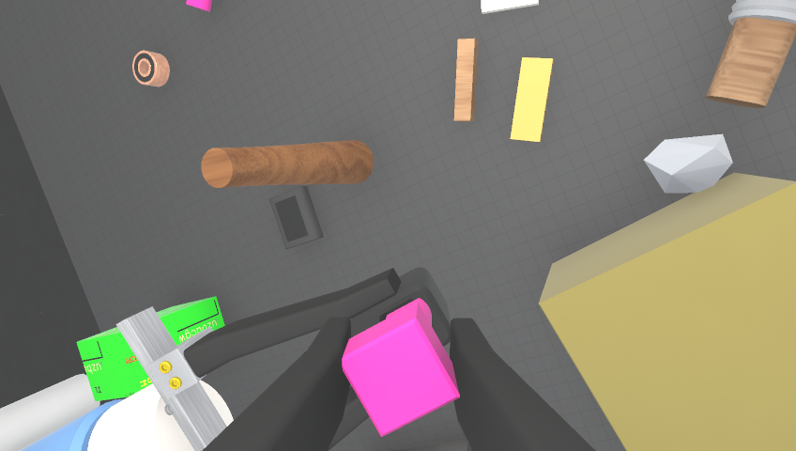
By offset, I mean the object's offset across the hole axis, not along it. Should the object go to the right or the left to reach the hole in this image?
The left

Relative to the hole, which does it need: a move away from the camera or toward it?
away

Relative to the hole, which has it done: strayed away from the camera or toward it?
toward
